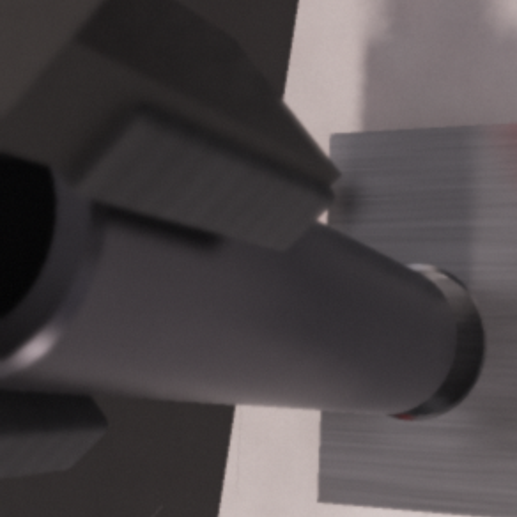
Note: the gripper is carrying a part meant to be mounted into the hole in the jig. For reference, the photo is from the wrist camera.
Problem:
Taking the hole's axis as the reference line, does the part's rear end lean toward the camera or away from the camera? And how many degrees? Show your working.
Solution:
Tip at (386, 340)
50 mm back along its center line: (224, 294)
If it were straight, that would be at (215, 316)
The difference has a component of 5.5 px toward the camera
At about 5.86 px/mm, that's 5.5 / 5.86 = 0.9 mm
Its rear end leans asin(0.9 / 50) = 1° that way, so its tip points away from the camera
So: Toward, 1 degree
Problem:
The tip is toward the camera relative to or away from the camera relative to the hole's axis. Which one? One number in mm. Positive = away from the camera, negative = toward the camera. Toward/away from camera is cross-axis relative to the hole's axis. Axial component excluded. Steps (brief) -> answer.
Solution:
Tip at (386, 340), hole at (413, 342)
Gap along the axis ≈ 7.7 mm
Pushed straight in, it lands at (403, 342)
Its miss has a component of 9.7 px away from the camera
Scale that way ≈ 4.15 px/mm
Offset = 9.7 / 4.15 = 2.3 mm
So: +2.3
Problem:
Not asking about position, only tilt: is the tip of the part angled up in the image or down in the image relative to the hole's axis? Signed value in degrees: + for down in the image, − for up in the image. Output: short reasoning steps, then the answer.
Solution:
Tip at (386, 340)
50 mm back along its center line: (224, 294)
If it were straight, that would be at (215, 316)
The difference has a component of 23.0 px up in the image
At about 6.95 px/mm, that's 23.0 / 6.95 = 3.3 mm
Its rear end leans asin(3.3 / 50) = 4° that way, so its tip points down in the image
So: +4
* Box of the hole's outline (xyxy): [348, 269, 482, 415]
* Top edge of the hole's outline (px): (423, 269)
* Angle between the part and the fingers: 5 degrees
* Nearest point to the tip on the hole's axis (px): (396, 340)
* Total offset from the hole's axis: 2.4 mm
